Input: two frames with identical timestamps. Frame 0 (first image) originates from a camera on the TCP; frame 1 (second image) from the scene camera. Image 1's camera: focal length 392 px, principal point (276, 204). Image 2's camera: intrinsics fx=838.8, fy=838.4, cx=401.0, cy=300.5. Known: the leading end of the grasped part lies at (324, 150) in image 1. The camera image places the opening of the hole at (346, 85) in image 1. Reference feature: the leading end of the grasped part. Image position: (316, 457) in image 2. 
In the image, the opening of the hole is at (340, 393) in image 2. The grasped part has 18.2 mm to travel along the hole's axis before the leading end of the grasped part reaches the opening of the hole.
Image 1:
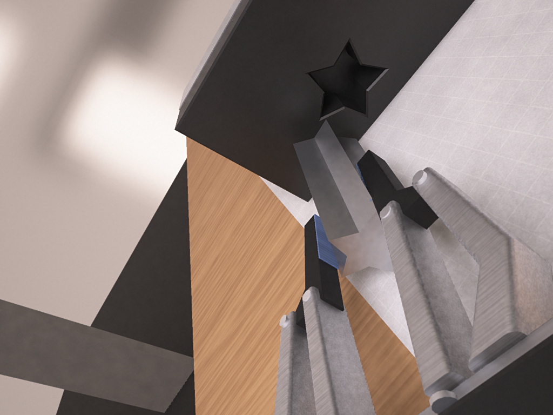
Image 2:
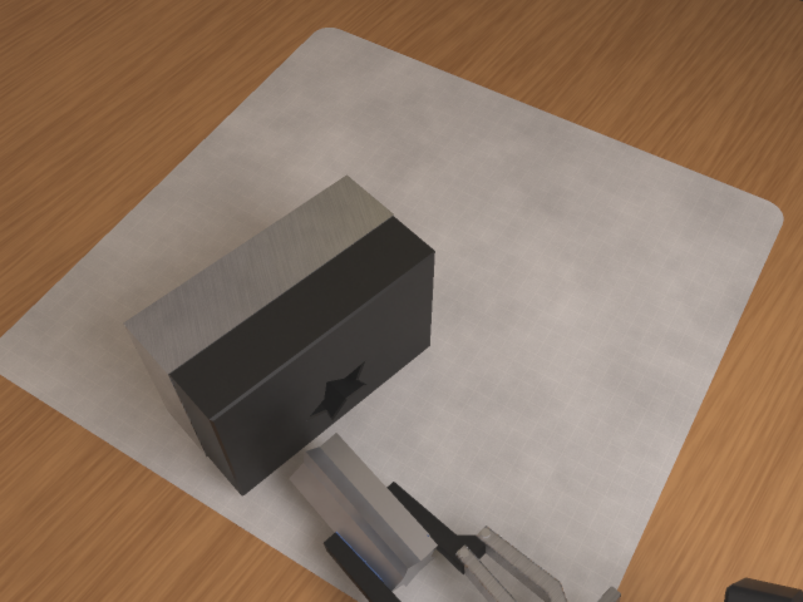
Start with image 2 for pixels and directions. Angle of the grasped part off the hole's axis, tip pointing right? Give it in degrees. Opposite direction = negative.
1
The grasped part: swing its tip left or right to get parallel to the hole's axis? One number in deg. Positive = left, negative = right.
1
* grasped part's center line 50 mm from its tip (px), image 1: (349, 202)
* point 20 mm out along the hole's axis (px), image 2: (363, 417)
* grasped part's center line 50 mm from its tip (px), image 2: (376, 525)
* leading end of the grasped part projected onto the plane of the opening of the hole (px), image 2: (295, 434)
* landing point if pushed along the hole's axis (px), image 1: (317, 137)
